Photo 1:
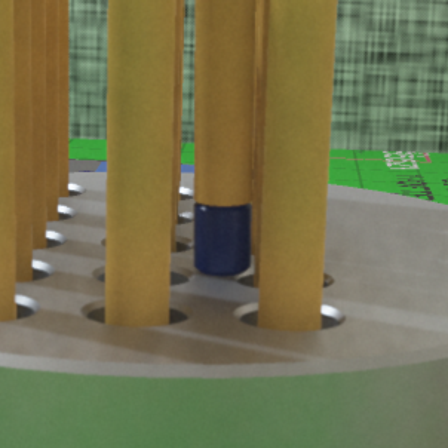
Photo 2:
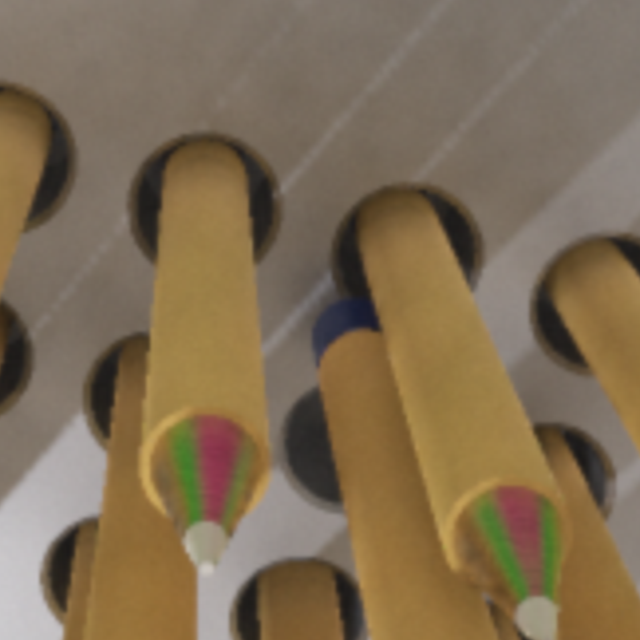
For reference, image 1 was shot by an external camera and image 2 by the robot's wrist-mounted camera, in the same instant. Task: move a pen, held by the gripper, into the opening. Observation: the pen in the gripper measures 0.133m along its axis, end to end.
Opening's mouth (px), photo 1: (143, 274)
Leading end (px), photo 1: (222, 270)
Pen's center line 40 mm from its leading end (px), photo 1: (224, 50)
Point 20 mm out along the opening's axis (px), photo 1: (145, 165)
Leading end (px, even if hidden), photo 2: (353, 335)
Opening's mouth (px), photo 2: (351, 446)
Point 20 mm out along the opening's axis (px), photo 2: (363, 508)
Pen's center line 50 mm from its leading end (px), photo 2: (396, 499)
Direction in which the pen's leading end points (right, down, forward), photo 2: [-0.01, -0.40, 0.92]
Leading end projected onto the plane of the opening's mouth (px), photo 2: (353, 335)
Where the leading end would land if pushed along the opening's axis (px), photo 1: (222, 271)
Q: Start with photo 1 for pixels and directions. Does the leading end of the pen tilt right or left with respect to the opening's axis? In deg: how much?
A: Right, 1.1°
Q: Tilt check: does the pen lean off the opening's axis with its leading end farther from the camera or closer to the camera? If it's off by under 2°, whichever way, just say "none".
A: none
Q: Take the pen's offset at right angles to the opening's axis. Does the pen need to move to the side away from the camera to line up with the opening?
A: No
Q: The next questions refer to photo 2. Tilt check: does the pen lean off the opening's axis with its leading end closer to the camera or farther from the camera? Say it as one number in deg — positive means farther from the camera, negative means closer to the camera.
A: -1.5
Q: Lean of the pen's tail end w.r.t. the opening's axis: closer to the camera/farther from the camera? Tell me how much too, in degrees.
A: Farther, 1.5°
